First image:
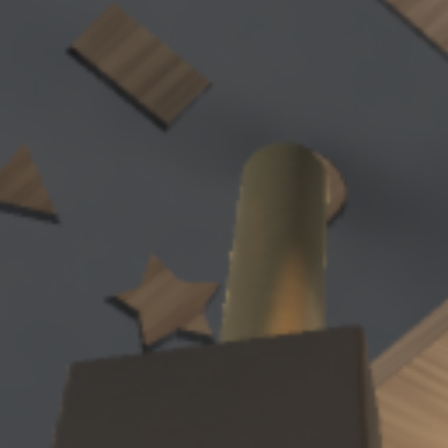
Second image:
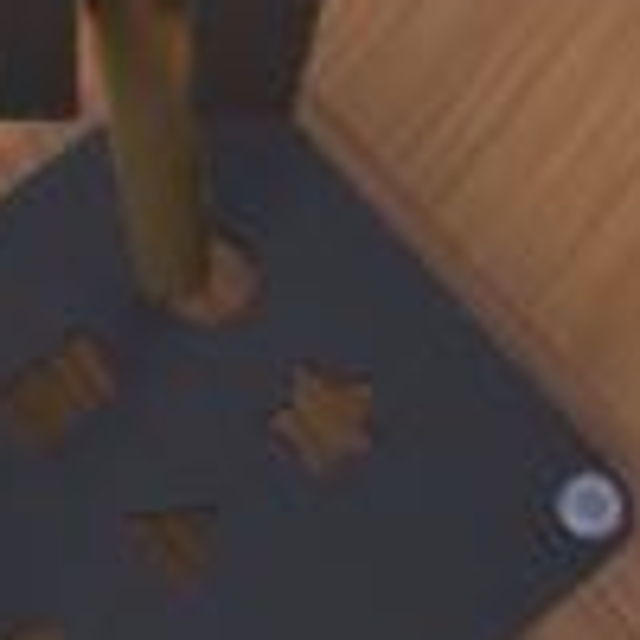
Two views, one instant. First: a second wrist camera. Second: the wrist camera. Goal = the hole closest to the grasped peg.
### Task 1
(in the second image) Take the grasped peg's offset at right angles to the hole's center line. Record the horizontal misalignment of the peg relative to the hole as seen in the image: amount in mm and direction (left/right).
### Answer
3.7 mm left
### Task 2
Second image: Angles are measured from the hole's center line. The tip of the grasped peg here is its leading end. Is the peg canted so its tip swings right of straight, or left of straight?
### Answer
Right
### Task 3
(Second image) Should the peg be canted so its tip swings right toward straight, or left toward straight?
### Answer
Left
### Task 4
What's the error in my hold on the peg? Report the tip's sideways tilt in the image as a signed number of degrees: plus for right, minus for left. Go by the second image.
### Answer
5°
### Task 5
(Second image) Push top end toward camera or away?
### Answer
toward
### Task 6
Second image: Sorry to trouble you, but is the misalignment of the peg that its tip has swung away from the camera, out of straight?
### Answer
No
